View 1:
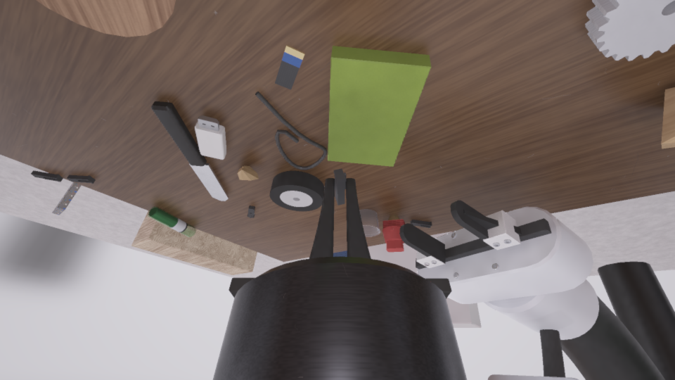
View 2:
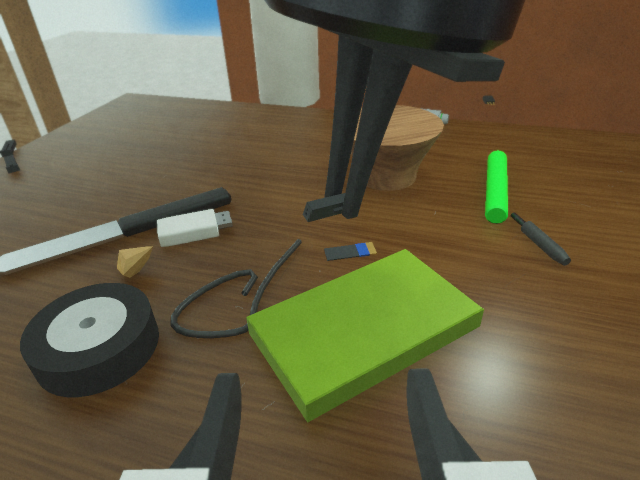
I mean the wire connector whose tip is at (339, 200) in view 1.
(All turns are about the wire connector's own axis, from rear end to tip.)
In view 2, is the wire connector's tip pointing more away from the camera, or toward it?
Toward
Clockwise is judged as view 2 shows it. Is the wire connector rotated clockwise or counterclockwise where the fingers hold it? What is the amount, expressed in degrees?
Clockwise, 15°
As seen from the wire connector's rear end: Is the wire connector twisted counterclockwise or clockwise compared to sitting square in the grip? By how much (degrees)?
Counterclockwise, 15°
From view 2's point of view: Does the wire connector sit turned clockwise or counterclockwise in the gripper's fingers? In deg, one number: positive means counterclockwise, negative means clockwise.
-15
